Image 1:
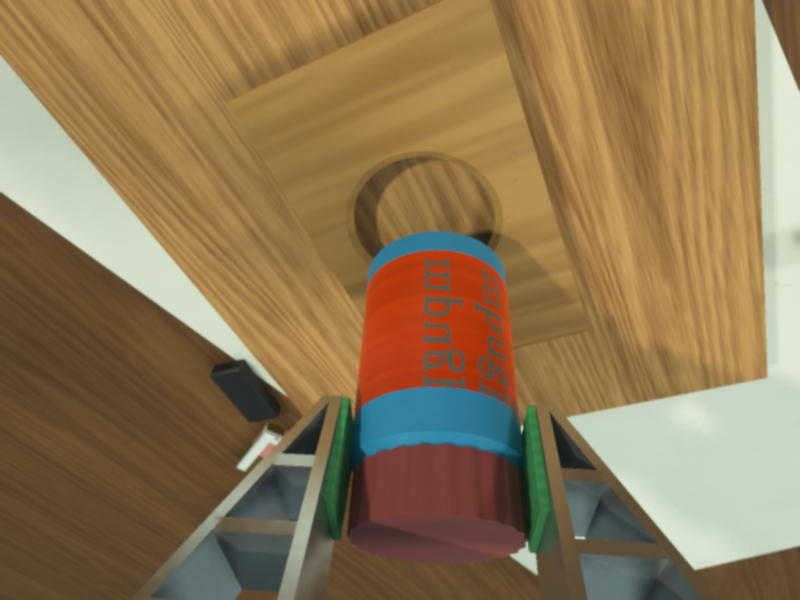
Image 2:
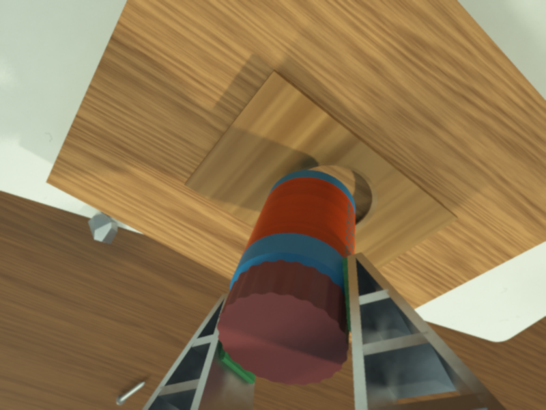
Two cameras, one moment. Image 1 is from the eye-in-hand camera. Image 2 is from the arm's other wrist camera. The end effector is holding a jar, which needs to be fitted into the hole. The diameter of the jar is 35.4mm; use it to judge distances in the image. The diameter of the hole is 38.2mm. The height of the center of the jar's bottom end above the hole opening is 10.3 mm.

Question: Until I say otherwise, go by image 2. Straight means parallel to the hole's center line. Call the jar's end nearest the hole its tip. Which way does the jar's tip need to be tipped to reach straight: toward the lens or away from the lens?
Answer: Toward the lens, by 10°.

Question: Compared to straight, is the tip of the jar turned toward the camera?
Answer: No
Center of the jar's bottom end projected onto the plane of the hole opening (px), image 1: (436, 252)

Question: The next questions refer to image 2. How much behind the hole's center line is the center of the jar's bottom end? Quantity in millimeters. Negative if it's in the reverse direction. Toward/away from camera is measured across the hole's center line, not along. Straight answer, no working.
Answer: -6.5
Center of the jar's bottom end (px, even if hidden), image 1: (436, 274)
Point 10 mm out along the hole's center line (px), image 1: (421, 245)
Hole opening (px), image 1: (423, 224)

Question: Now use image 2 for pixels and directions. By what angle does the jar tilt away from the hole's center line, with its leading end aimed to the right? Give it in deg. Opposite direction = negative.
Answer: 6

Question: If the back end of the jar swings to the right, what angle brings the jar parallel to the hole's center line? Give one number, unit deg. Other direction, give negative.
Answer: 6
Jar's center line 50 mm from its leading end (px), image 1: (436, 456)
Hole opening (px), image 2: (327, 203)
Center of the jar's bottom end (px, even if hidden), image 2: (310, 207)
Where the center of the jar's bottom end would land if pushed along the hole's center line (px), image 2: (310, 192)
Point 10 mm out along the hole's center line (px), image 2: (328, 218)
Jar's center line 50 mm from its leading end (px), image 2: (291, 295)

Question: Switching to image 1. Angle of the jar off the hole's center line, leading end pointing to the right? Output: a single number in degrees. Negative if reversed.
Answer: -2

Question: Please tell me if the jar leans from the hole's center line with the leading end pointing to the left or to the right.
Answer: Left

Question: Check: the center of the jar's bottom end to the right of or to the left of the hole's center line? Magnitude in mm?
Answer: Right, 4.1 mm
